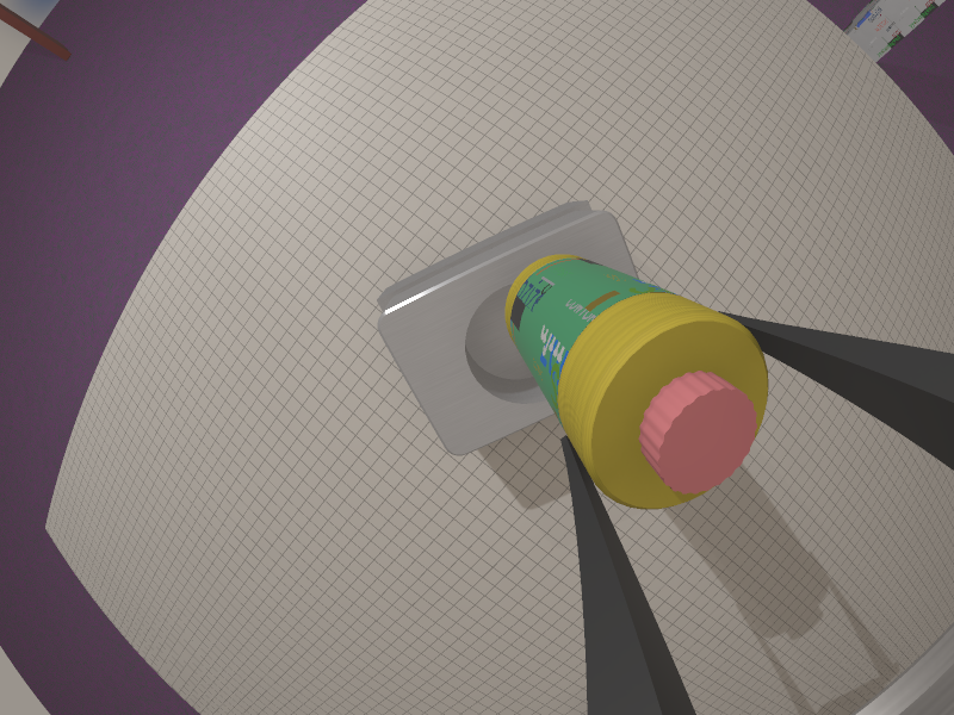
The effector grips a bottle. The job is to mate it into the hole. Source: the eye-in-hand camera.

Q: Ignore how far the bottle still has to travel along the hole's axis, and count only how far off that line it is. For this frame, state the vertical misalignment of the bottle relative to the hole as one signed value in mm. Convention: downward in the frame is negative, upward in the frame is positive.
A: +20 mm
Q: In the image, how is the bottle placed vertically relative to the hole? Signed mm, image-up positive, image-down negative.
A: +20 mm
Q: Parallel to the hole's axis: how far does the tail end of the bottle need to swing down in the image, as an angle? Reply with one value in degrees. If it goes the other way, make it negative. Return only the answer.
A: -1
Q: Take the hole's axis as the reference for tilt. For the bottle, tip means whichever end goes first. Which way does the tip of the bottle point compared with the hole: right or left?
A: Left
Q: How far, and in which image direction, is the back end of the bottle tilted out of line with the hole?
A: 2° to the right
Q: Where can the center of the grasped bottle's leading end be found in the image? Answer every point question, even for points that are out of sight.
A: (560, 310)
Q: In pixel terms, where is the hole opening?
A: (529, 344)
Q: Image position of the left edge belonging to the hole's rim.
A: (465, 345)
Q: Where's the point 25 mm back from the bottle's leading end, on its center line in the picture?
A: (574, 321)
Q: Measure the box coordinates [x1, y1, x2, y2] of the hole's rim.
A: [465, 280, 590, 403]
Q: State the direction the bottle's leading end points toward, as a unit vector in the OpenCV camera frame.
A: [-0.10, -0.33, 0.94]
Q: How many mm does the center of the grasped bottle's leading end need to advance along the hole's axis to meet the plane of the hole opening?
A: 1 mm
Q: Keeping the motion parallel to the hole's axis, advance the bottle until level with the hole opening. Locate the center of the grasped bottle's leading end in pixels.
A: (559, 309)
